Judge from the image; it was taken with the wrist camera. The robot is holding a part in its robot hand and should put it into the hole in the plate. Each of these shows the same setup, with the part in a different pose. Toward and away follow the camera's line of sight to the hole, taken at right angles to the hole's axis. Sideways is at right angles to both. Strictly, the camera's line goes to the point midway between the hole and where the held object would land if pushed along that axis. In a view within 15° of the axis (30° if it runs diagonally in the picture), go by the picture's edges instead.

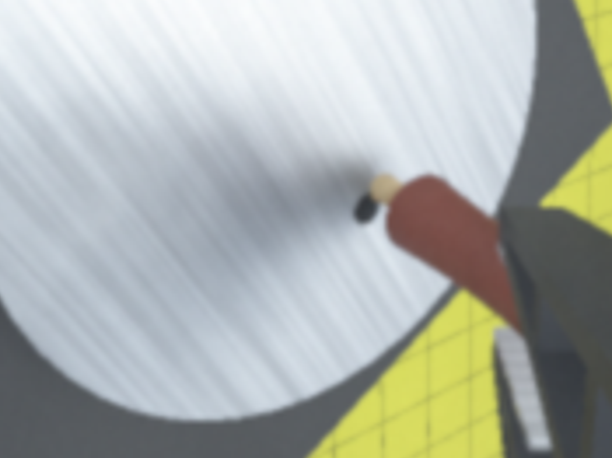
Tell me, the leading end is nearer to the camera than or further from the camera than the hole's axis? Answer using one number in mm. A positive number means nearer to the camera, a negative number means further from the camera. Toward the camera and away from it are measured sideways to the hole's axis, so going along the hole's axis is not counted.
-0.2

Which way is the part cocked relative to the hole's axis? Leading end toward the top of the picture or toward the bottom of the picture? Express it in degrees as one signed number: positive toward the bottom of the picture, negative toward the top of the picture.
-6

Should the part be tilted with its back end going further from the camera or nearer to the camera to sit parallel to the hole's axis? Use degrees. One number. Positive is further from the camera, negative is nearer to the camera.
3

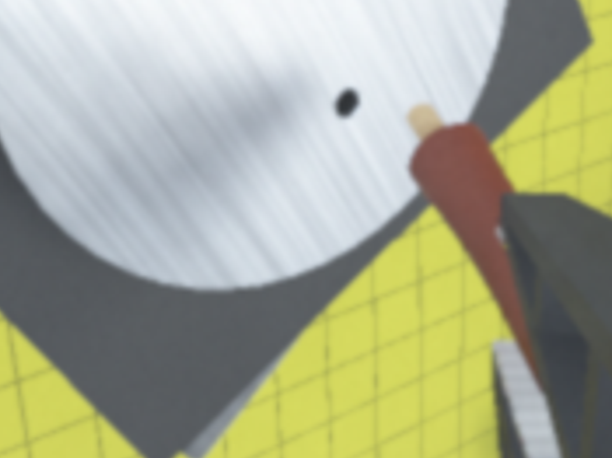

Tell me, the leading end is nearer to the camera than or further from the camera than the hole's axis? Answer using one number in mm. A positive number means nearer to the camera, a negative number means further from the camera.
1.5

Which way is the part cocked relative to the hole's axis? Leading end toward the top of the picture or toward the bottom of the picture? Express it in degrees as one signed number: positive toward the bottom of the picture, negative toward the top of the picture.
-24

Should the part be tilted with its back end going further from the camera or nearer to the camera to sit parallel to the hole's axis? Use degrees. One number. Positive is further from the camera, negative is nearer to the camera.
3

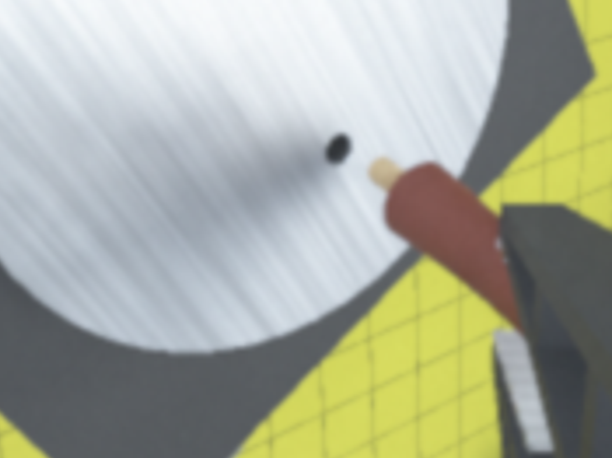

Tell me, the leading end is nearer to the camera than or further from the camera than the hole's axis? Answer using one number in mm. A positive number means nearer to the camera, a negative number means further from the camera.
-2.1

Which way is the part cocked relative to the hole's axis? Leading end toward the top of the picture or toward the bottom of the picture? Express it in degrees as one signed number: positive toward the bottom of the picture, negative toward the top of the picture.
-9

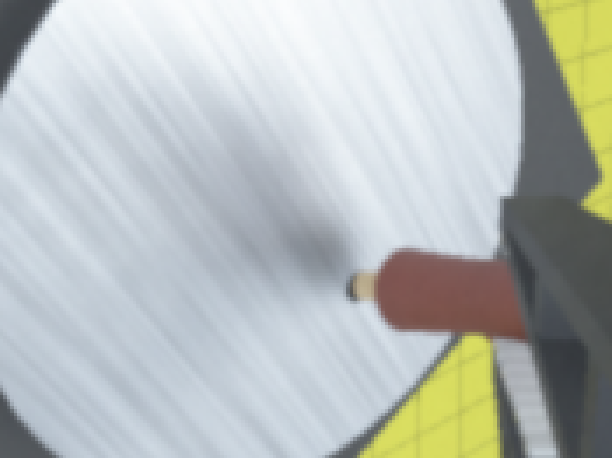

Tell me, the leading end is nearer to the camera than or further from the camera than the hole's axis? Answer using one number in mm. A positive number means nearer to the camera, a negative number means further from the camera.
2.1

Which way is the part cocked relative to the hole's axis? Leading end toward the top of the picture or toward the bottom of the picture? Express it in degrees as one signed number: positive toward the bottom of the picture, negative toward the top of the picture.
15

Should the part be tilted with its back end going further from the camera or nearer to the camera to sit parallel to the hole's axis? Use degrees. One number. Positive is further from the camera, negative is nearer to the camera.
12

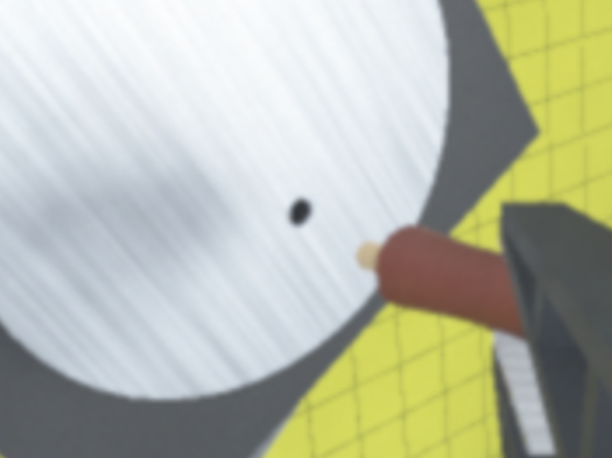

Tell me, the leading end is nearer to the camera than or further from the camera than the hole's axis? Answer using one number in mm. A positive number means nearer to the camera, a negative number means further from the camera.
3.4

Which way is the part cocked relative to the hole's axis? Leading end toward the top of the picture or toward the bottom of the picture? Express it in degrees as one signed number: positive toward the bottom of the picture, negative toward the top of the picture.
7

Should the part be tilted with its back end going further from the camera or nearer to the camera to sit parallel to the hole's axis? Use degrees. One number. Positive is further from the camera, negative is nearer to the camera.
5

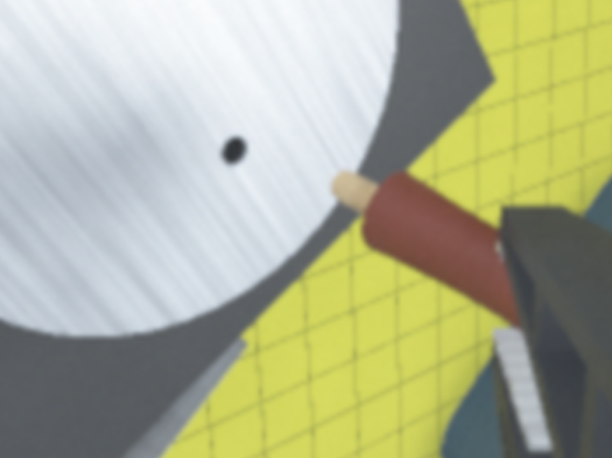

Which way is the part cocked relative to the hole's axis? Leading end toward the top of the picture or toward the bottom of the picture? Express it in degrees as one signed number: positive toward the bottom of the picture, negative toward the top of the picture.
-1

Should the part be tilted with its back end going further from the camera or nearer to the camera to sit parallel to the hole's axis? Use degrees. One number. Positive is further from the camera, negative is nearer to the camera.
-12

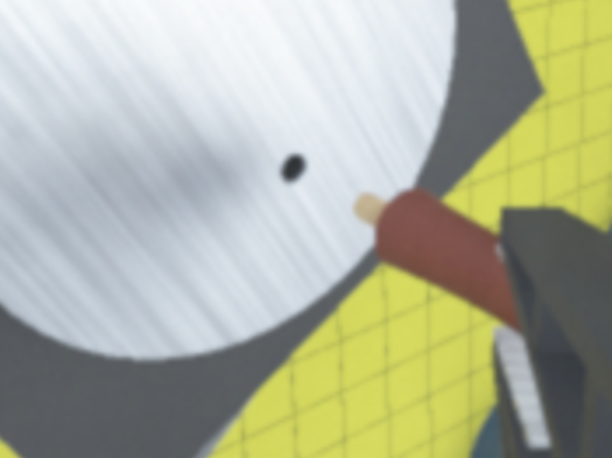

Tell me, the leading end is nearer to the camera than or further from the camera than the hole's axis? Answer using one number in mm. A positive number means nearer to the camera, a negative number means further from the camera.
0.0

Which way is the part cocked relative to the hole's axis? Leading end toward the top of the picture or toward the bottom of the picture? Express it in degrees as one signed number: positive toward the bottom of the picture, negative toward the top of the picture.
0

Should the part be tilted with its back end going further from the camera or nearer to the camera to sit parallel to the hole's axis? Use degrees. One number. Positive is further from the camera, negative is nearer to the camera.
0

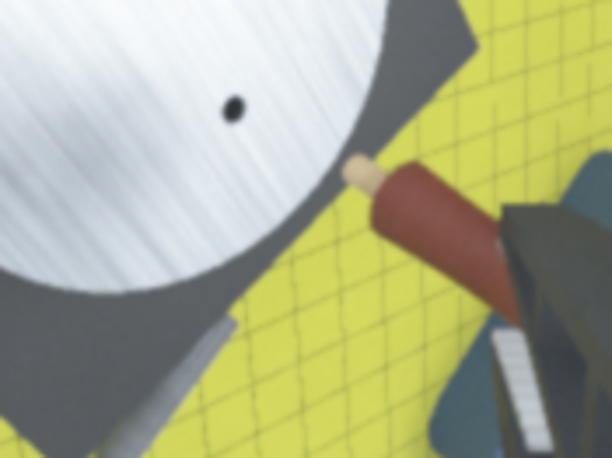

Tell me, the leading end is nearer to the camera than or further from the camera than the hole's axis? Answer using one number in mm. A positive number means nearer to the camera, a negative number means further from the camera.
0.4

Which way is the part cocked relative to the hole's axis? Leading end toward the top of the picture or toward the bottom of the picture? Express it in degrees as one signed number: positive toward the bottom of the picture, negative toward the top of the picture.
-9

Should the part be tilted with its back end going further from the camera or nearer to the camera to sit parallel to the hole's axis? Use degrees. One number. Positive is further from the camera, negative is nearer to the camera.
-8
